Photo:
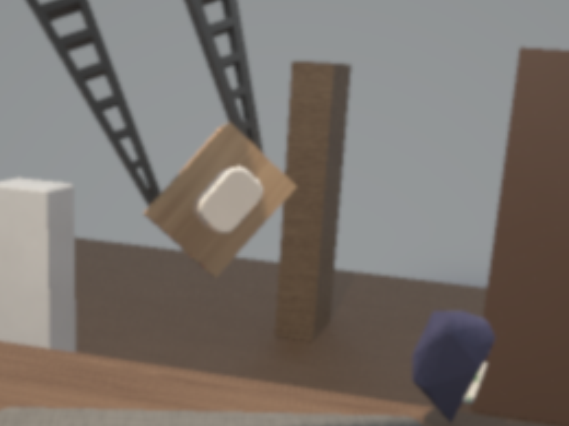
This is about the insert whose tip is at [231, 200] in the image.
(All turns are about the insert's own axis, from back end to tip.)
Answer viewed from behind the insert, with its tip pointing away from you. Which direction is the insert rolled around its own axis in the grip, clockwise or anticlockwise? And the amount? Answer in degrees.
27° clockwise
